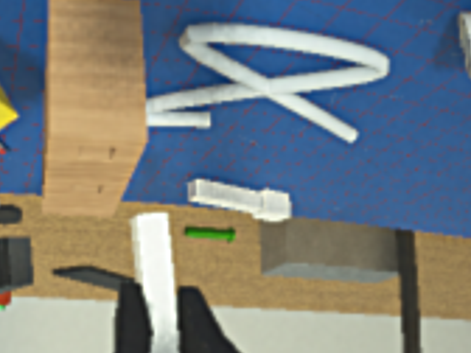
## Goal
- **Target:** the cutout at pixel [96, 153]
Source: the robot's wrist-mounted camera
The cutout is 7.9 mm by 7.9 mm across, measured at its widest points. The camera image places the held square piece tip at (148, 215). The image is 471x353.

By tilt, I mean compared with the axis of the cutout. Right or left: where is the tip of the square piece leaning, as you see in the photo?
left

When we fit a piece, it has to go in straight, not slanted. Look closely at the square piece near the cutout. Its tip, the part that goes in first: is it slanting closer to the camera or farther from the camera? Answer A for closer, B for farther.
A

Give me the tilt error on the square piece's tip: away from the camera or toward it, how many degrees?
Toward the camera, 10°

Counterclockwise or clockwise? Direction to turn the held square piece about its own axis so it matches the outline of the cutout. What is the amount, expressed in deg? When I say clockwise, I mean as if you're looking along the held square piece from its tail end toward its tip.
Hard to tell from this view: somewhere between 13° clockwise and 31° counterclockwise. A closer look or another angle would help.
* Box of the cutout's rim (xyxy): [78, 146, 115, 160]
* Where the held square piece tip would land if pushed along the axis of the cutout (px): (147, 174)
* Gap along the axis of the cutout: 10.9 mm
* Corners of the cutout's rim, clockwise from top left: (81, 146), (115, 148), (111, 160), (78, 159)
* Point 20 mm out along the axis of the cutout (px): (96, 235)
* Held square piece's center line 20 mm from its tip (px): (155, 295)

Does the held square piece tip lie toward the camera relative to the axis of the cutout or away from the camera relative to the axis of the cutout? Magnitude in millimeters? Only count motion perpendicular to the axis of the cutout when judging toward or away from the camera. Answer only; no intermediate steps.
14.4 mm away
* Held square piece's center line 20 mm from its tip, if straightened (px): (148, 294)
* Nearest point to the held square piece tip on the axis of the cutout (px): (96, 197)
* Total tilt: 11°
